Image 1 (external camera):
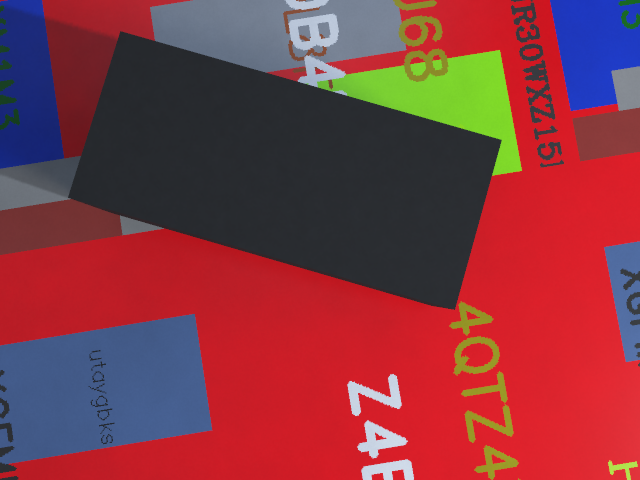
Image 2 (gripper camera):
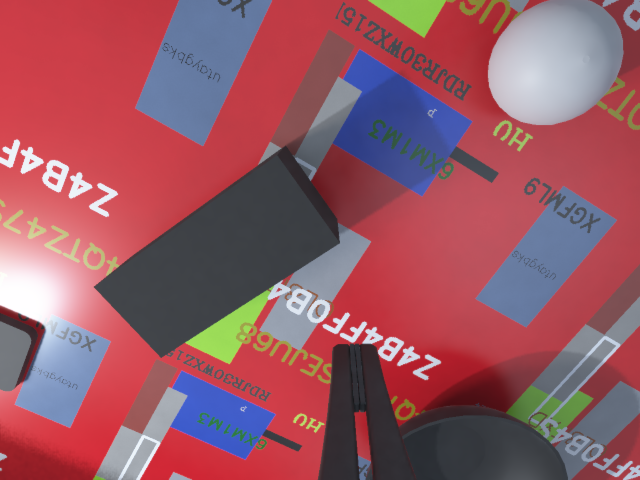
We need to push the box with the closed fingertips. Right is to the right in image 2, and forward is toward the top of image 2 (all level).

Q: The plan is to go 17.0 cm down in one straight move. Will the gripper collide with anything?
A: Yes
